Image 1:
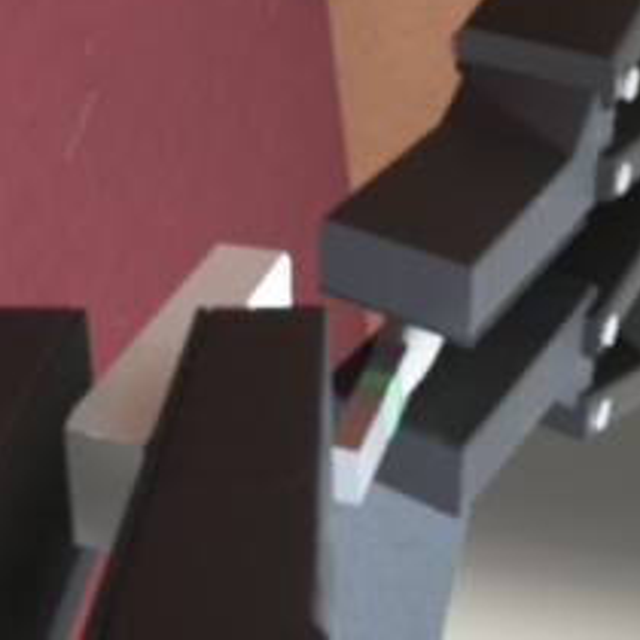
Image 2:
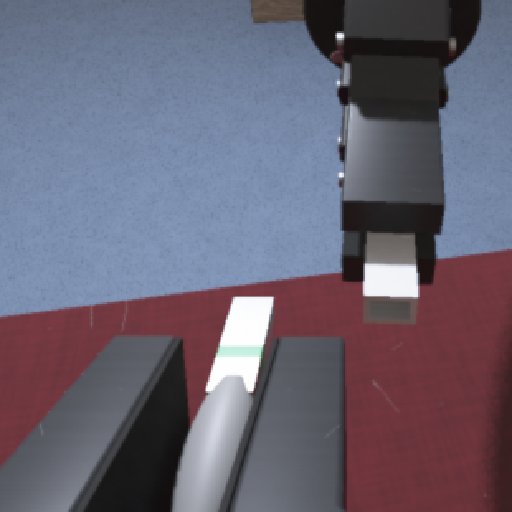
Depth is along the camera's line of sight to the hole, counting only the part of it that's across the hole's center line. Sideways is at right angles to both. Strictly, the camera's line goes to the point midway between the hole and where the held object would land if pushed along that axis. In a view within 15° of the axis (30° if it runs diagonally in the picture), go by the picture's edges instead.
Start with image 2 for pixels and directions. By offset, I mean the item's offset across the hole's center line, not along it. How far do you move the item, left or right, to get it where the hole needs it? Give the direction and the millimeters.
25.6 mm right

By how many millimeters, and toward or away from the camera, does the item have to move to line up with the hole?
4.2 mm away from the camera.

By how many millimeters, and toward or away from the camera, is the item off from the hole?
4.2 mm toward the camera.

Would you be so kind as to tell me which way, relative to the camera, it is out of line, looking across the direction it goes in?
Toward the camera
